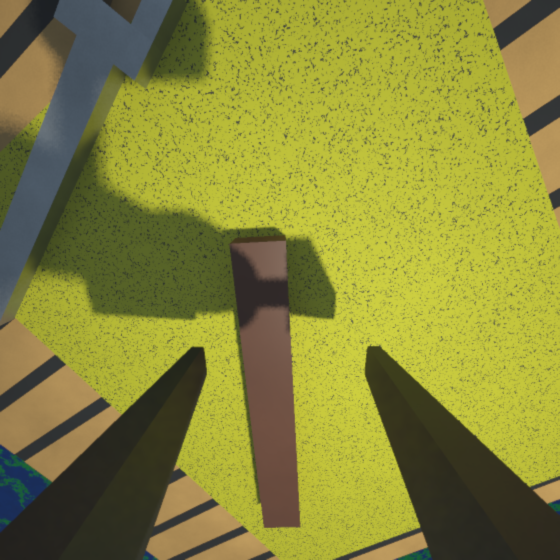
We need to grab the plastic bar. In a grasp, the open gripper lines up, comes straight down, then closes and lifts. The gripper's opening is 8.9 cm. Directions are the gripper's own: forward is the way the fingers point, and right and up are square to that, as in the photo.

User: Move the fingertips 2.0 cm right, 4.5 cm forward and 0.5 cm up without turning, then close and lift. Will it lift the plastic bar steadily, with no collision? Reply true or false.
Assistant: false
